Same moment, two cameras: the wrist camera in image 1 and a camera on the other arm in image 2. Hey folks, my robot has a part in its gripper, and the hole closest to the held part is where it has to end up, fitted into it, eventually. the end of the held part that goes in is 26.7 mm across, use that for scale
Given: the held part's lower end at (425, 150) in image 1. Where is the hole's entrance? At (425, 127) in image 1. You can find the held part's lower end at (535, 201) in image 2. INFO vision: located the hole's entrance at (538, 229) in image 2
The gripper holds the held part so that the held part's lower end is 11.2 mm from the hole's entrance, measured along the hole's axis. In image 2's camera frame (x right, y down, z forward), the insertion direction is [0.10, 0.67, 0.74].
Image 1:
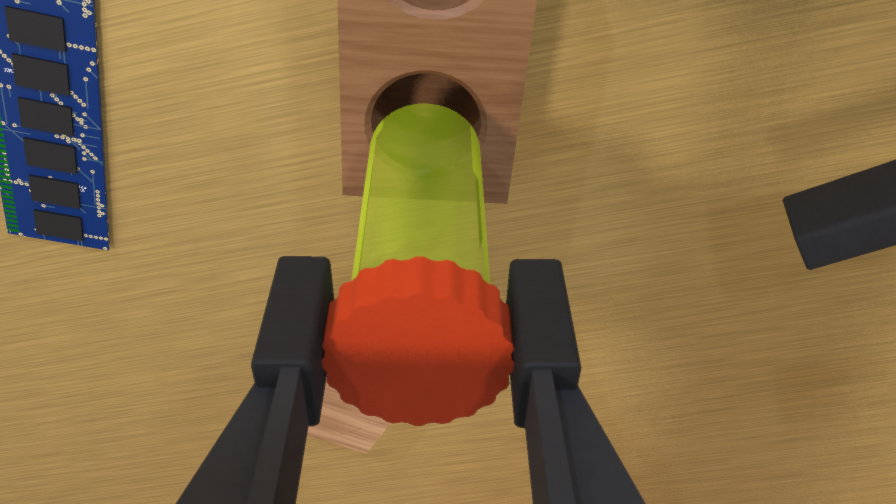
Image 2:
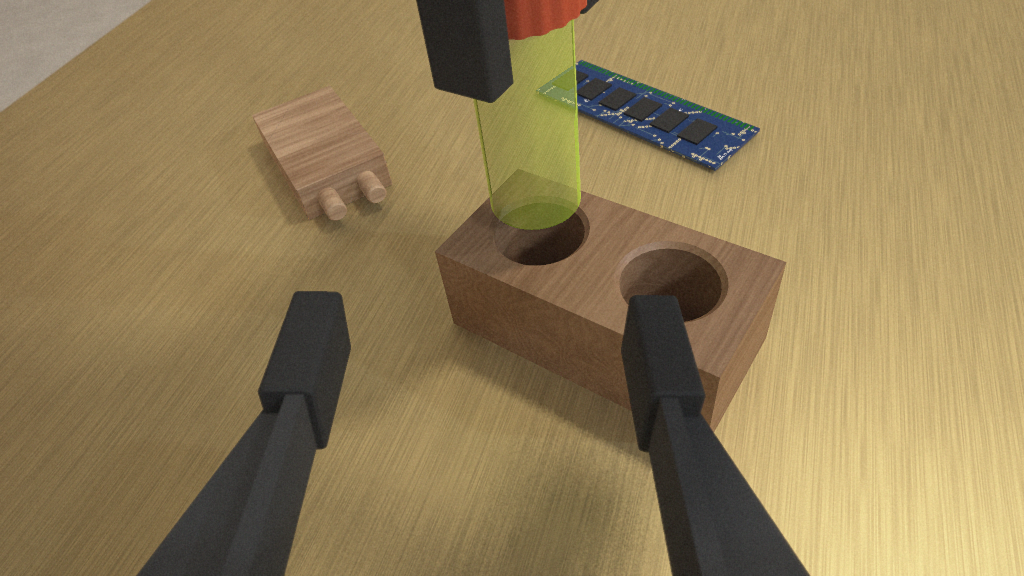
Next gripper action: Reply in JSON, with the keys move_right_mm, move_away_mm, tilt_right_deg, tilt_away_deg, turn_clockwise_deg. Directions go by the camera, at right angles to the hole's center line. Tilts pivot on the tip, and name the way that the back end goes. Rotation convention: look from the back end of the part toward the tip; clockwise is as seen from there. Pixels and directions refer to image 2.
{"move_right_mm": 0.0, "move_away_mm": 0.0, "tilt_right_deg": 0, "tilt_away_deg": 0, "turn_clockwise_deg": 0}
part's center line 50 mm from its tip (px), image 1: (420, 289)
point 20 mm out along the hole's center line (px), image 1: (424, 170)
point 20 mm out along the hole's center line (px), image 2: (533, 178)
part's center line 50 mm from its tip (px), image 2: (519, 44)
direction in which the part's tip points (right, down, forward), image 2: [0.10, 0.67, 0.74]
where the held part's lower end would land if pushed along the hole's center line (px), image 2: (538, 229)
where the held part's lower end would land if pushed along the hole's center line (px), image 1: (425, 127)
